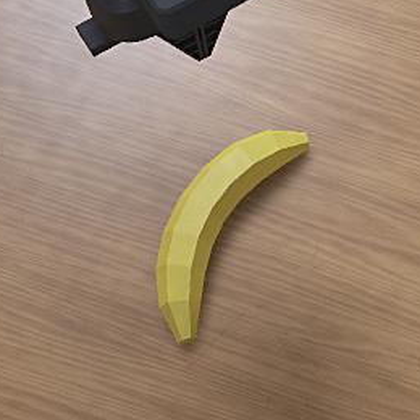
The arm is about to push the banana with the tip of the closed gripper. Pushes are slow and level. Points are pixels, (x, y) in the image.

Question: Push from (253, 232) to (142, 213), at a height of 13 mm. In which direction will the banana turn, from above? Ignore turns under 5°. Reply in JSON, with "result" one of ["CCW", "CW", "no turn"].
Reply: {"result": "CW"}
